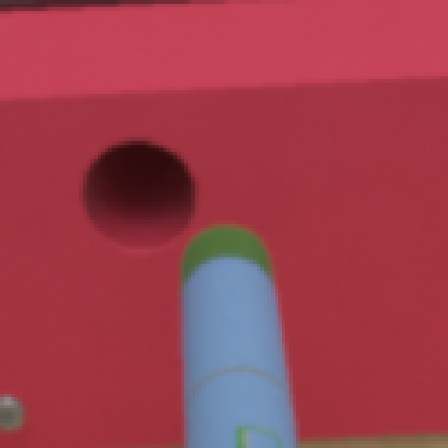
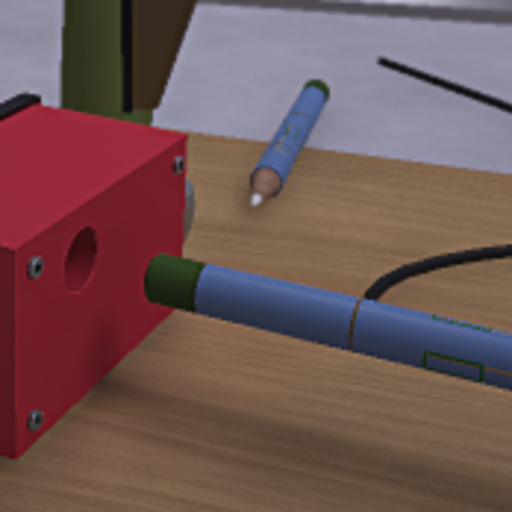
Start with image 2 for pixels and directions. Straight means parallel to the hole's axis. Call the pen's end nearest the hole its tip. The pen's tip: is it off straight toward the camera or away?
Toward, by 2°.
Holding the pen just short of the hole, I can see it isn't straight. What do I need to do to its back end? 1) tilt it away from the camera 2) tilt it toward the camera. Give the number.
2
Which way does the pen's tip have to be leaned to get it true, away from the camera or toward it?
Away
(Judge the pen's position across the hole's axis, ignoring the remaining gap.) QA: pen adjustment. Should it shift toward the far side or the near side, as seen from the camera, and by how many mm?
Near side, 10.5 mm
